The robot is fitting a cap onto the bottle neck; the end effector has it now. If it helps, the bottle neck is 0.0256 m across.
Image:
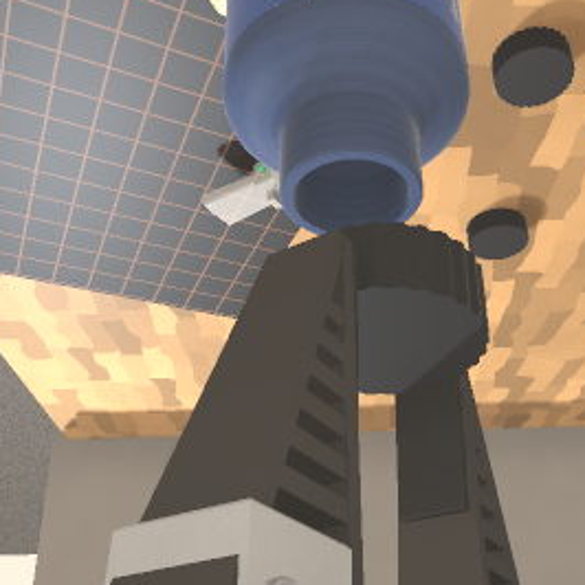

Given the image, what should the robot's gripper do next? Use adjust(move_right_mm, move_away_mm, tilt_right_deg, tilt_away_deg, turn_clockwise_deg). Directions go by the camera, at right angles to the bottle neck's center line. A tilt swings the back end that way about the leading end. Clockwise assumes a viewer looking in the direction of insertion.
adjust(-4.2, 6.8, 2, 3, 0)

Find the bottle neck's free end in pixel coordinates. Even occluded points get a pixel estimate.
(352, 199)

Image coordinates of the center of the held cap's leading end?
(382, 286)

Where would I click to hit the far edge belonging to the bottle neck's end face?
(355, 239)

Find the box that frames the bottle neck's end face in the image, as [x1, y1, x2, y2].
[282, 151, 420, 239]

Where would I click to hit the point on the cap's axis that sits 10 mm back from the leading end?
(383, 341)

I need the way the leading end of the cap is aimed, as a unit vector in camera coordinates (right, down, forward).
[-0.02, -0.87, 0.50]

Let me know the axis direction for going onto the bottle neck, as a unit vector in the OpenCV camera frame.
[-0.05, -0.89, 0.45]

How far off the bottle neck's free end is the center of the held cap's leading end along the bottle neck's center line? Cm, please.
2.3 cm

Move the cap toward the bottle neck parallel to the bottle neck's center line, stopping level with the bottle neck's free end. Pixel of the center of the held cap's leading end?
(374, 172)
